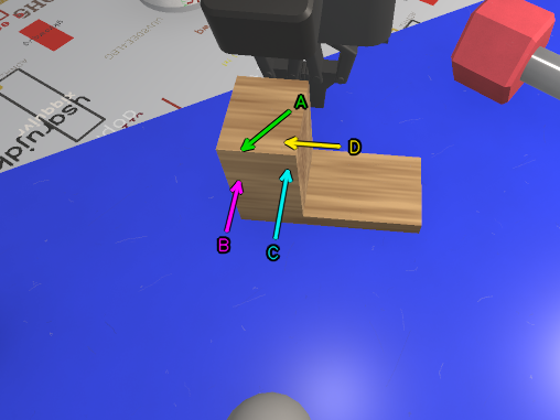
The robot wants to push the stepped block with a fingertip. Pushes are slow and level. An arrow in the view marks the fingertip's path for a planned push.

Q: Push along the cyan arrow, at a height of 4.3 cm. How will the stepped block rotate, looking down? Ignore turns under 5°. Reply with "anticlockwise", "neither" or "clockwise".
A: neither
